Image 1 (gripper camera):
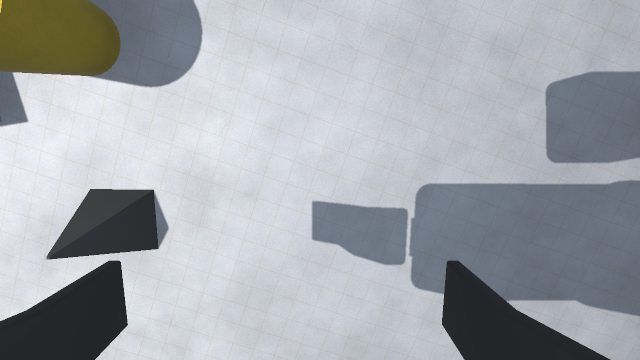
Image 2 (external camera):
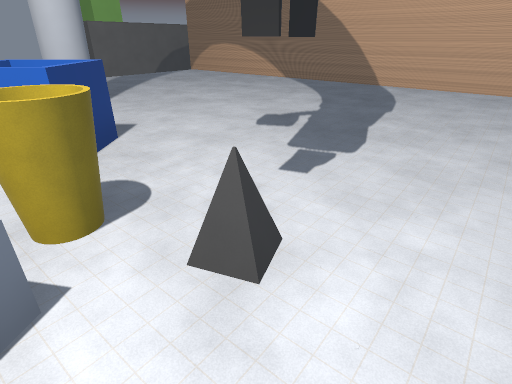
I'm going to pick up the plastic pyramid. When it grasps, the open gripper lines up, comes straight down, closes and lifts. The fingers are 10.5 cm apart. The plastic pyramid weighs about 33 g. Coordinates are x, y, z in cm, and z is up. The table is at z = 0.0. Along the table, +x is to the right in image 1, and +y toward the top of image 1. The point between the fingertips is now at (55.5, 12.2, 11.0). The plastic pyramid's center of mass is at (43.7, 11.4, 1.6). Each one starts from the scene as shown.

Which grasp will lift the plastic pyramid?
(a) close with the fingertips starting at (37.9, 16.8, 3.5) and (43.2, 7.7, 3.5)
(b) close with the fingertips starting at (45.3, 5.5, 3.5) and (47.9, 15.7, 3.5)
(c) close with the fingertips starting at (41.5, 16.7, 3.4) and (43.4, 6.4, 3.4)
(c)
